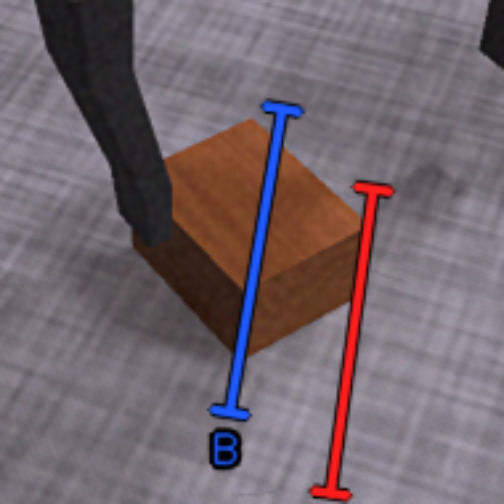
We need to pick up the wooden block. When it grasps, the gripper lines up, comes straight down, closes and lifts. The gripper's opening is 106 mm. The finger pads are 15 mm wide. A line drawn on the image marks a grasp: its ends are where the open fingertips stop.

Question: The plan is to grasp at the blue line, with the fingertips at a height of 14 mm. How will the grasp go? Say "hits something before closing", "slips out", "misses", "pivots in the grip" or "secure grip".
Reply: secure grip
